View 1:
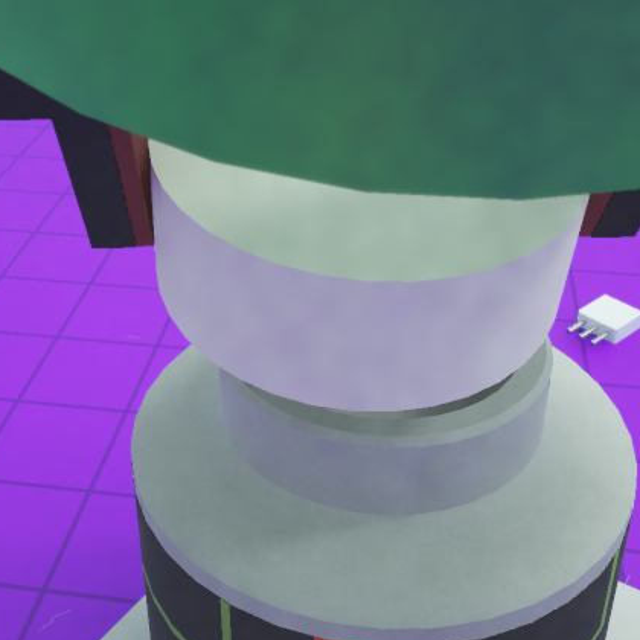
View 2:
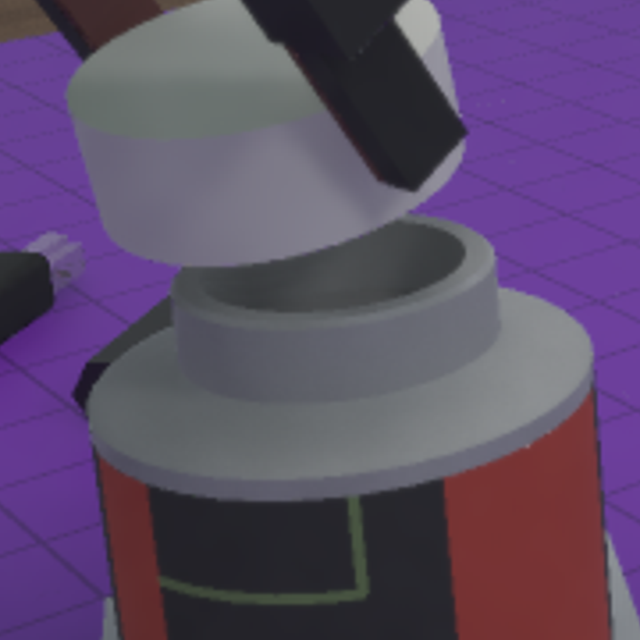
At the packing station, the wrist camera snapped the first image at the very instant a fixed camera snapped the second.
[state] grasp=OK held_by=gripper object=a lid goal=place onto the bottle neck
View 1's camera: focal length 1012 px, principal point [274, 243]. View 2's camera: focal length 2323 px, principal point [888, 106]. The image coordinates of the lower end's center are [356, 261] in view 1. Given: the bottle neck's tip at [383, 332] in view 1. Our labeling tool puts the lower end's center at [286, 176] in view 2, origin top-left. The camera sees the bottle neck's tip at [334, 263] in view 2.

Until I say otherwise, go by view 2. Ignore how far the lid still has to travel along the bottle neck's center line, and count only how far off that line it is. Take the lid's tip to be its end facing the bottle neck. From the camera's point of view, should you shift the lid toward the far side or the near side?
The near side

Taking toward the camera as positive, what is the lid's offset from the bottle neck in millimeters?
-1.5 mm

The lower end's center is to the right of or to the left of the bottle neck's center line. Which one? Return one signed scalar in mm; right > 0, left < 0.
-5.2

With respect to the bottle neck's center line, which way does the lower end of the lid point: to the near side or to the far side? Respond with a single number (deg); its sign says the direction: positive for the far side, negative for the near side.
8

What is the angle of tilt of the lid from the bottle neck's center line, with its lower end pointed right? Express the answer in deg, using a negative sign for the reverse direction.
7

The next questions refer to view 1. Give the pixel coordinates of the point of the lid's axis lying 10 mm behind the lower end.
[362, 198]

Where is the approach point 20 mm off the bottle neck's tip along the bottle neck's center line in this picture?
[389, 200]

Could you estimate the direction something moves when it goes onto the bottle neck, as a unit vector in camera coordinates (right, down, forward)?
[0.01, 0.87, 0.49]

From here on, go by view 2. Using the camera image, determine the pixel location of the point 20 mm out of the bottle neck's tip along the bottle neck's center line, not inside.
[320, 129]

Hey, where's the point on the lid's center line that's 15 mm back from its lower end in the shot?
[261, 80]

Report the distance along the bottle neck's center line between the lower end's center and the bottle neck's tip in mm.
13.2 mm

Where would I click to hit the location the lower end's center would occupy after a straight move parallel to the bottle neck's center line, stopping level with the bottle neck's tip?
[296, 264]

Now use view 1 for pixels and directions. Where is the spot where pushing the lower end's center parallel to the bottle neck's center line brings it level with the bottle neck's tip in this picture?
[353, 347]

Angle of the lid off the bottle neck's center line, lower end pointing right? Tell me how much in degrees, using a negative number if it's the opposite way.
-3
